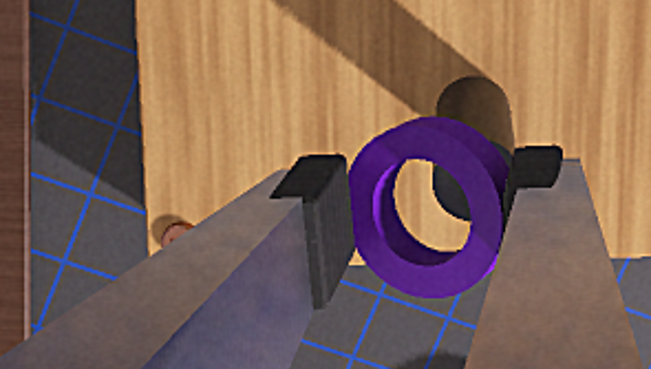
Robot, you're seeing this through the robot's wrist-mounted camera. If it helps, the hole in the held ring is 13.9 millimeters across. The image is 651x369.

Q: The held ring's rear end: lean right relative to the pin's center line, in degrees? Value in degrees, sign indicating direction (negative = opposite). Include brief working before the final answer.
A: Leading end at (441, 199)
10 mm back along its center line: (404, 223)
If it were straight, that would be at (440, 230)
The difference has a component of 36.4 px left
At about 8.25 px/mm, that's 36.4 / 8.25 = 4.4 mm
Its rear end leans asin(4.4 / 10) = 26° that way, so its leading end points right
Answer: -26
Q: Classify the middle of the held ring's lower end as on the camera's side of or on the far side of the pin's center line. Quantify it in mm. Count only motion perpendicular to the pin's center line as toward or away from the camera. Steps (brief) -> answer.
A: Leading end at (441, 199), pin at (476, 180)
Gap along the axis ≈ 5.0 mm
Pushed straight on, it lands at (441, 185)
Its miss has a component of 4.1 px away from the camera
Scale that way ≈ 6.98 px/mm
Offset = 4.1 / 6.98 = 0.6 mm
Answer: 0.6 mm to the far side
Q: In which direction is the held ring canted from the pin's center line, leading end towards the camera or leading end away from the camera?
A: away
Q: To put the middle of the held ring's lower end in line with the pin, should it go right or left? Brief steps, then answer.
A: Leading end at (441, 199), pin at (476, 180)
Gap along the axis ≈ 5.0 mm
Pushed straight on, it lands at (441, 185)
Its miss has a component of 34.9 px left
Scale that way ≈ 7.43 px/mm
Offset = 34.9 / 7.43 = 4.7 mm
Answer: right
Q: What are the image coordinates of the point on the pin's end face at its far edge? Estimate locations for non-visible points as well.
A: (476, 221)
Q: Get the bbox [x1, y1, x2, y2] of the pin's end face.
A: [432, 138, 520, 221]
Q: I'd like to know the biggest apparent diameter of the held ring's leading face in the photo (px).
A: 172
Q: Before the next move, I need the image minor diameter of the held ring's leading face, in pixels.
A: 148
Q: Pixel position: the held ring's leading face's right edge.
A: (520, 209)
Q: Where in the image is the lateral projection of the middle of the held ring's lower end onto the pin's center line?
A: (477, 194)
